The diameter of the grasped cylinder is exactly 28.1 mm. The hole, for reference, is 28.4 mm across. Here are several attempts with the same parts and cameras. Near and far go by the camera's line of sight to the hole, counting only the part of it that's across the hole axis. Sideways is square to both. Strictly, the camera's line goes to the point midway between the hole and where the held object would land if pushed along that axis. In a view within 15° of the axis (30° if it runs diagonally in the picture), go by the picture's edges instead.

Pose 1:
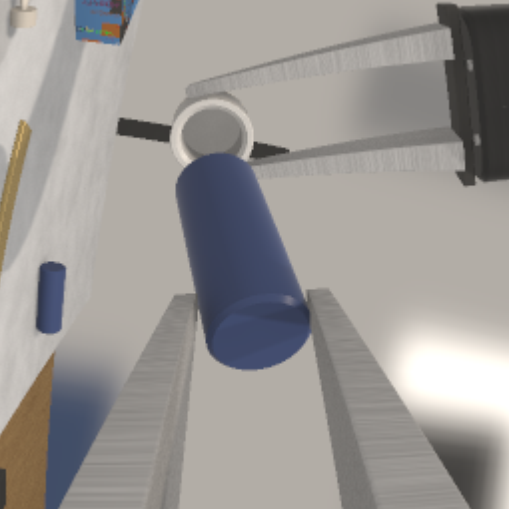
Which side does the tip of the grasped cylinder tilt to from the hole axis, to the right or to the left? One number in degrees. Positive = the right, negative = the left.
-7
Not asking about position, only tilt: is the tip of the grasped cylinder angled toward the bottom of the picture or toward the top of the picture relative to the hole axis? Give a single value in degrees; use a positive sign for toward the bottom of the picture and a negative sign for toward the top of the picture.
-13
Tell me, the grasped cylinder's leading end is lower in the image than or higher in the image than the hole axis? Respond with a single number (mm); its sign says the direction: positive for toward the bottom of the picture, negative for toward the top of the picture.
-2.0
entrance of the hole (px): [211, 139]

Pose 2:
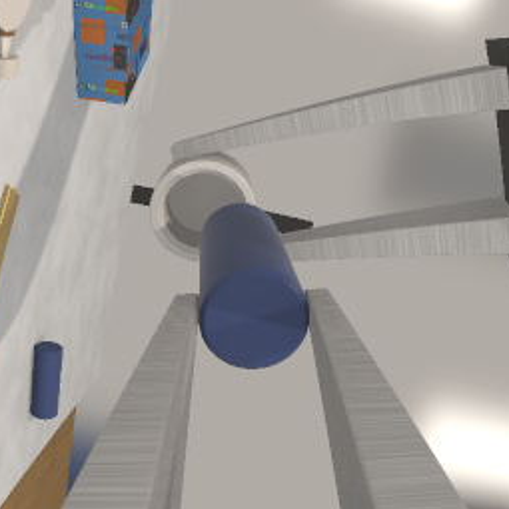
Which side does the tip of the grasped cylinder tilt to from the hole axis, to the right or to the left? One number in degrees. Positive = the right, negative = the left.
-2
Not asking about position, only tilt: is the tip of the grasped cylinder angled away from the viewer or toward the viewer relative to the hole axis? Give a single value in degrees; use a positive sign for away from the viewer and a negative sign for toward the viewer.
1
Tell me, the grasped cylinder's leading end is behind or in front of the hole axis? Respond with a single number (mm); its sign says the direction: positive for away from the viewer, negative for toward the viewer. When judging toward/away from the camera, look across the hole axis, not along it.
9.3
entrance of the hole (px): [202, 212]

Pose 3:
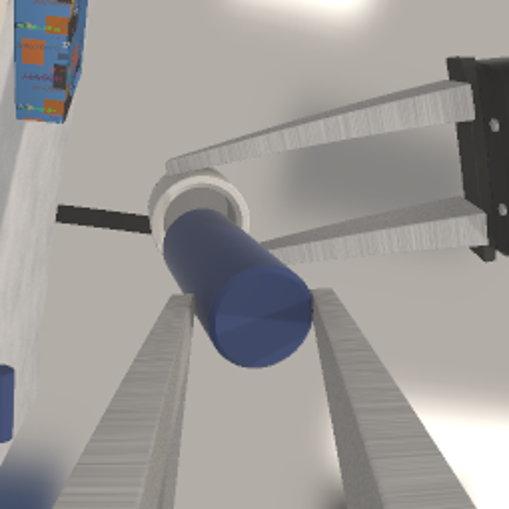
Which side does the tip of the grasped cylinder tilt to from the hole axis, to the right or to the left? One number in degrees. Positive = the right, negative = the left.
-6
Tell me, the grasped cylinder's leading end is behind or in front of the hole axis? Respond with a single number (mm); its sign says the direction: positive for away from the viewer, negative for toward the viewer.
2.6
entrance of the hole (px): [200, 224]

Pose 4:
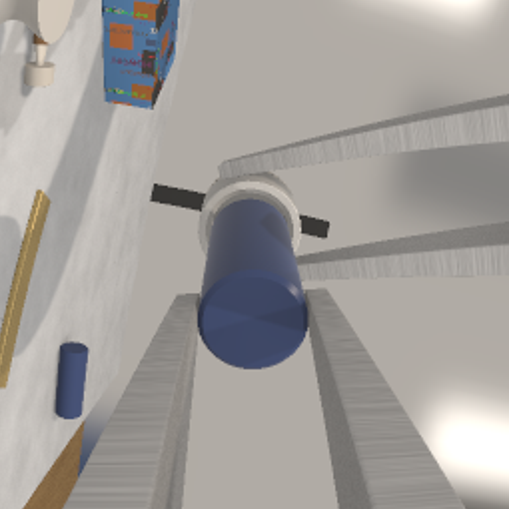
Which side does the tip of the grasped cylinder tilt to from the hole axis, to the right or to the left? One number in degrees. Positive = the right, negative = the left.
0
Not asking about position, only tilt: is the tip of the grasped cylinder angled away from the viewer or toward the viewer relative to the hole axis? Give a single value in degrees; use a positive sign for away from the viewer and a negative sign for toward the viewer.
0
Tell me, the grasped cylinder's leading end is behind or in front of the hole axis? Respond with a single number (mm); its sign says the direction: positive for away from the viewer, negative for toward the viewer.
0.0
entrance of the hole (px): [249, 231]

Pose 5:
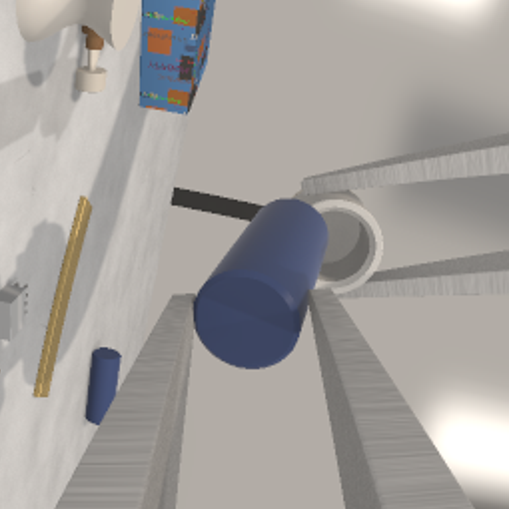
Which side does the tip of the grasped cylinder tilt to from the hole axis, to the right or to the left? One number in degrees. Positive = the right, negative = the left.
13
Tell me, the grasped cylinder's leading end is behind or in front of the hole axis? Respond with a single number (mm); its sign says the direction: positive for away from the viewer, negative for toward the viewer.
-12.4
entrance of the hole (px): [333, 248]
